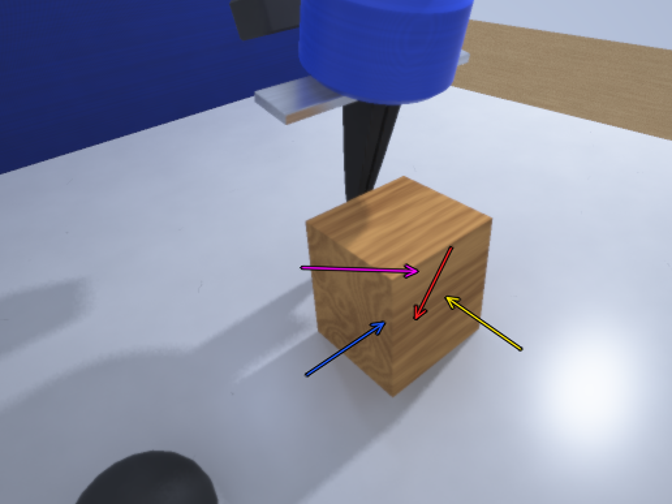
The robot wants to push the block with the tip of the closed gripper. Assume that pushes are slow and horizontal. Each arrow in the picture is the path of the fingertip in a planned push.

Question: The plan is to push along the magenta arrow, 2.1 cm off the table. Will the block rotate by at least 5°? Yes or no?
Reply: Yes

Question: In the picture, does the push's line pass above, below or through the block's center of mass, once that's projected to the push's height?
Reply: Above it

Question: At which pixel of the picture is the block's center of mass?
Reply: (398, 278)

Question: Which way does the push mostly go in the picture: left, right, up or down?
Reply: right

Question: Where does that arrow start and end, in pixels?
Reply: From (302, 267) to (416, 271)
